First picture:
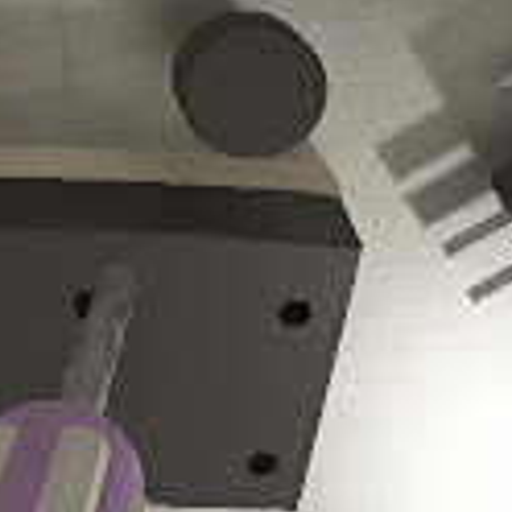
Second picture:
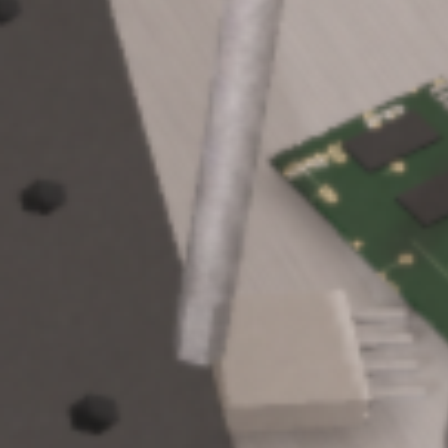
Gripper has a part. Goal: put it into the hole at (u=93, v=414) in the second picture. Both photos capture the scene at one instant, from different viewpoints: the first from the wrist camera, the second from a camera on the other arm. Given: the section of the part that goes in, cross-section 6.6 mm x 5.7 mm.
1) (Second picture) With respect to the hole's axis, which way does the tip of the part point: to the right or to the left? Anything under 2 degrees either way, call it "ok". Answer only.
Left
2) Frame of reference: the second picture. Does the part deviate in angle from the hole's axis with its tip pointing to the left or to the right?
Left
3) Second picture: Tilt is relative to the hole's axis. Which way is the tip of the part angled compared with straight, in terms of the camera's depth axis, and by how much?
Toward the camera, 14°
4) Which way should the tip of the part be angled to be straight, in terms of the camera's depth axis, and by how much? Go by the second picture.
Away from the camera, 14°
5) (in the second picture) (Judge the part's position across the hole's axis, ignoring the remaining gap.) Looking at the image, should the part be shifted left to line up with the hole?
Yes
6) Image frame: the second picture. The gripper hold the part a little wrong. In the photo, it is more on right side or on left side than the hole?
Right side
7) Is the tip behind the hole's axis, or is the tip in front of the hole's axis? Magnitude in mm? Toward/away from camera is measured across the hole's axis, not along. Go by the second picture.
In front, 1.5 mm
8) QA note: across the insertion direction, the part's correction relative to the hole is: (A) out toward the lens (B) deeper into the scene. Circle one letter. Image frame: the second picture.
B
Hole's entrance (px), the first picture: x=90, y=303
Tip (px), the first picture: x=119, y=279
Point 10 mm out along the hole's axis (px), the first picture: x=94, y=333
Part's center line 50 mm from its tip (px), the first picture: x=82, y=396
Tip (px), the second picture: x=198, y=352
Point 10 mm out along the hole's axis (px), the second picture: x=88, y=366
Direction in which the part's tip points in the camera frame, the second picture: [-0.06, 0.75, 0.65]
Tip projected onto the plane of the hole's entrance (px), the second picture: x=202, y=413
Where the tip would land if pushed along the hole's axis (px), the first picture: x=112, y=243
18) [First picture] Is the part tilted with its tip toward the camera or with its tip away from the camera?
It's tilted 14° with its tip away from the camera.
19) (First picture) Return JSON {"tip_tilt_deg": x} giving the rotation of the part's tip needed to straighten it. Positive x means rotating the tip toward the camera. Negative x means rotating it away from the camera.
{"tip_tilt_deg": 14}
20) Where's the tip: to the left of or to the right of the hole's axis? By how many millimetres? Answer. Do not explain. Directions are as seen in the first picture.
Right, 5.8 mm
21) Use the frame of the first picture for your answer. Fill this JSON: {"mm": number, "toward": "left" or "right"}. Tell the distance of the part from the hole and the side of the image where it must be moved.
{"mm": 5.8, "toward": "left"}
